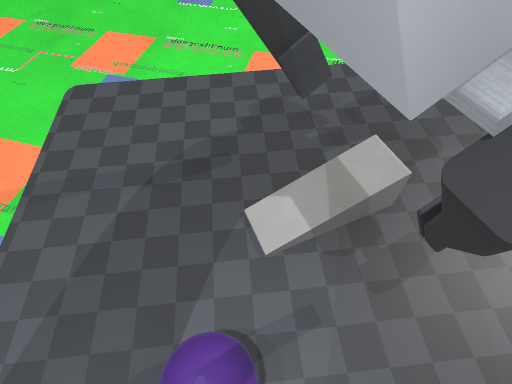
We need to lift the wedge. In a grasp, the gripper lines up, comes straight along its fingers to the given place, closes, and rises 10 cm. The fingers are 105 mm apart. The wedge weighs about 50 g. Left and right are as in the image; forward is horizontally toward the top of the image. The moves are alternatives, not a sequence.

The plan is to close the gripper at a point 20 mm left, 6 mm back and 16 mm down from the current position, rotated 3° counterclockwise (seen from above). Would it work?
No.

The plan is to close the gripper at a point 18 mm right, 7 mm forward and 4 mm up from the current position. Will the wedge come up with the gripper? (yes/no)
no

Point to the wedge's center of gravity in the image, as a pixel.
(338, 192)

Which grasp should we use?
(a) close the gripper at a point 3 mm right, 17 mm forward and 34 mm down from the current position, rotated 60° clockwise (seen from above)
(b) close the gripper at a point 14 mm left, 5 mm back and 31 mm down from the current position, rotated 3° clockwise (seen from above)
(b)

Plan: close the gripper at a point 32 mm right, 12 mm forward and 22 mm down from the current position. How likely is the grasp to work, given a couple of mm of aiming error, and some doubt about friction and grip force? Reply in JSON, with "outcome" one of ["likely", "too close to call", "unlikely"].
{"outcome": "too close to call"}

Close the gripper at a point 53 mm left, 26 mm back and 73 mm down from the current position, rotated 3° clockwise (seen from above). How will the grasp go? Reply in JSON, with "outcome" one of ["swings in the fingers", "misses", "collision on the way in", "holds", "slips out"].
{"outcome": "collision on the way in"}
